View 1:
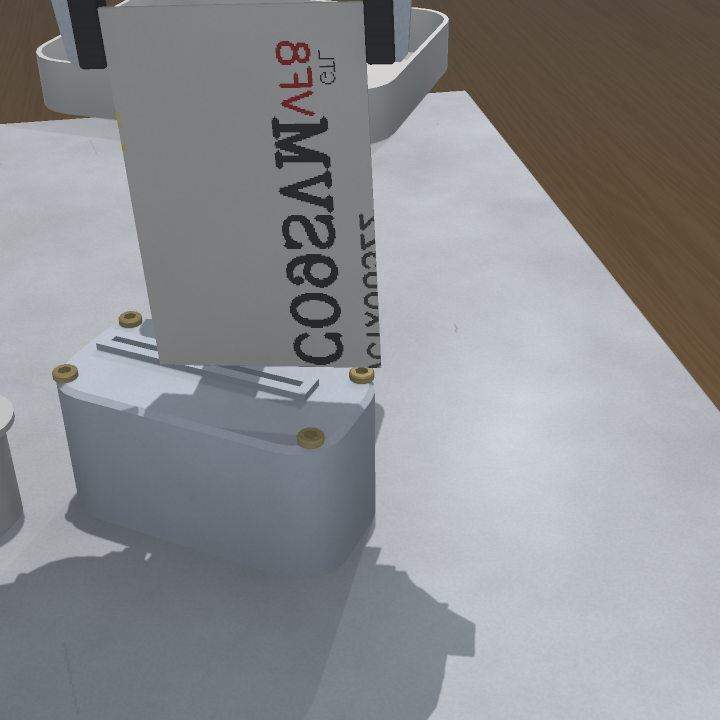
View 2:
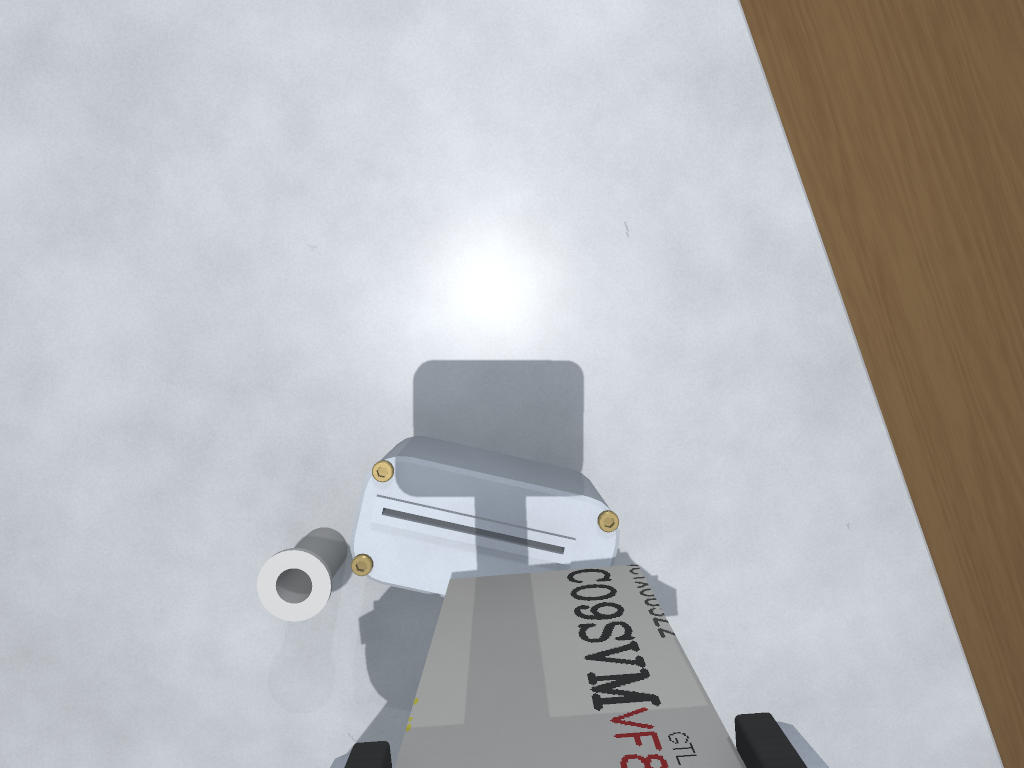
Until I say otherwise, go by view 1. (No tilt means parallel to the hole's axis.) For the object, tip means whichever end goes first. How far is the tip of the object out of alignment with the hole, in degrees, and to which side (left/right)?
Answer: 2 degrees, right
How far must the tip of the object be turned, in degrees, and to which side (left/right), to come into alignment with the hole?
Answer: 2 degrees, left
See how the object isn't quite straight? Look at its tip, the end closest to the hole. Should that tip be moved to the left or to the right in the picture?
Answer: Left
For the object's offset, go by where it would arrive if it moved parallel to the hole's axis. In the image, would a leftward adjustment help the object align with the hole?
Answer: Yes
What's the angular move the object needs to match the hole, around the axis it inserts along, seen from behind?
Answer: 18 degrees clockwise
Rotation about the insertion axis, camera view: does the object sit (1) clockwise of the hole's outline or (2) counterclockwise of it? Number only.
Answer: 2
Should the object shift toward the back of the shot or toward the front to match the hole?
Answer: Toward the back
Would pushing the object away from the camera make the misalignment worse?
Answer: No
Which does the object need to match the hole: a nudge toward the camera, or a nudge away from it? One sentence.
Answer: It needs a nudge away from the camera.
